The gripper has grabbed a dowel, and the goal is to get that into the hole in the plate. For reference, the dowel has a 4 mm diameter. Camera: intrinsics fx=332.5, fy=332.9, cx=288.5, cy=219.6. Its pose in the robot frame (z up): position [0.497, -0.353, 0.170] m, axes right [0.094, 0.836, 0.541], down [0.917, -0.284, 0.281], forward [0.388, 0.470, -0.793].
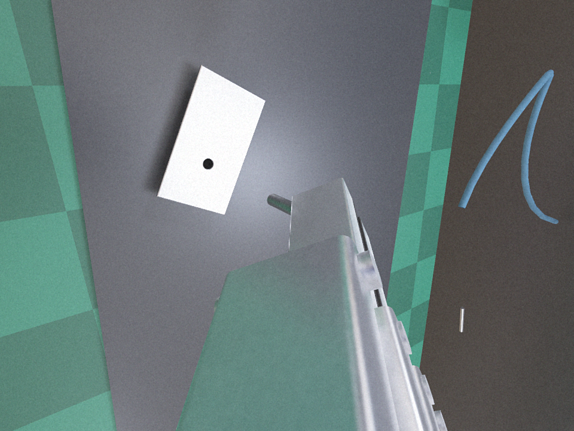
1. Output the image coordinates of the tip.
(272, 199)
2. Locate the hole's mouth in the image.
(208, 164)
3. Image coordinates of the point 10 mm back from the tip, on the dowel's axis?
(288, 207)
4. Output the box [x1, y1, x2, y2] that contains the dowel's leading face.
[267, 193, 277, 205]
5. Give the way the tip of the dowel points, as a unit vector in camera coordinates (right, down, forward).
[-0.54, -0.28, 0.79]
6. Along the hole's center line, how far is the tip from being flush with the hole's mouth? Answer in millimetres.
68.3 mm
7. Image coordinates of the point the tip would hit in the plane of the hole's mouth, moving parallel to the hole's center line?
(202, 167)
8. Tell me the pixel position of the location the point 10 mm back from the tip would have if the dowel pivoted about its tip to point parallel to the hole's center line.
(288, 207)
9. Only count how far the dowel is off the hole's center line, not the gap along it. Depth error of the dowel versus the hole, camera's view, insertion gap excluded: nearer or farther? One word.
nearer
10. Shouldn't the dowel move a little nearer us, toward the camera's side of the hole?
No
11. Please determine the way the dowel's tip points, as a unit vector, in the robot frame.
[0.00, 0.00, -1.00]
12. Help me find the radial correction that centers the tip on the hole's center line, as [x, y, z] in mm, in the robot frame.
[-0.9, 3.2, 0.0]
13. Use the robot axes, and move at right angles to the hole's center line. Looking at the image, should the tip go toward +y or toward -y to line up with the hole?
+y
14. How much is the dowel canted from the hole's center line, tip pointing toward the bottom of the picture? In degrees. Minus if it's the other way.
0
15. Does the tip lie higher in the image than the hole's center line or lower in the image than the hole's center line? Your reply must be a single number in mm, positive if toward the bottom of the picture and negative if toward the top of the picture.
2.6
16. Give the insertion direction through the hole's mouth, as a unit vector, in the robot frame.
[0.00, 0.00, -1.00]
